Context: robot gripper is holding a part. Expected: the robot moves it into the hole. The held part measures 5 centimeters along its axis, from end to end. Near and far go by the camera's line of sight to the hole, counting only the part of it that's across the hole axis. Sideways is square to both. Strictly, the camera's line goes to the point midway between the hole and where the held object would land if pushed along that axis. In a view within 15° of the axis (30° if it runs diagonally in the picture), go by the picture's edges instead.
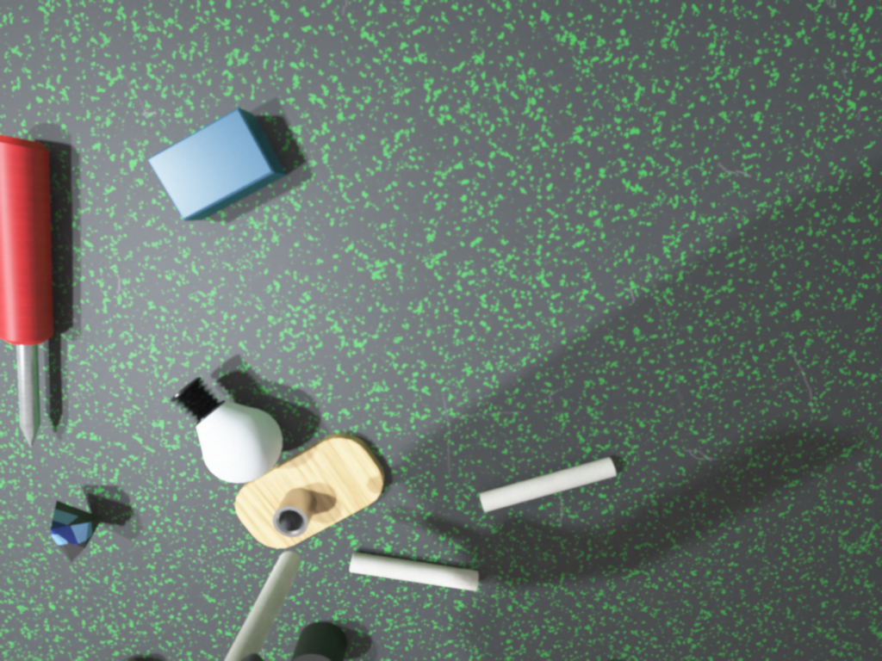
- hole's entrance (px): (290, 522)
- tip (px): (290, 560)
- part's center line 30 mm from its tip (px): (244, 652)
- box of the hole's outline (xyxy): [277, 511, 302, 532]
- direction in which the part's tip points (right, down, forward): [0.07, -0.29, 0.96]
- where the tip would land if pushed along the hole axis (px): (309, 519)
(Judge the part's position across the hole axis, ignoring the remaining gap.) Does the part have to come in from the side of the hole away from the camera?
No
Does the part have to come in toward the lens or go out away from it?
out
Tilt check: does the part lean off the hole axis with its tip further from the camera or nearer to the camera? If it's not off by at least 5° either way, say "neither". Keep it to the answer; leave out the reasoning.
neither
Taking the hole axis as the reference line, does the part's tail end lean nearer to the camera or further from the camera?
further
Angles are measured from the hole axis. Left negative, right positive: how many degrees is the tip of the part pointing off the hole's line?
2°
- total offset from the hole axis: 0.007 m
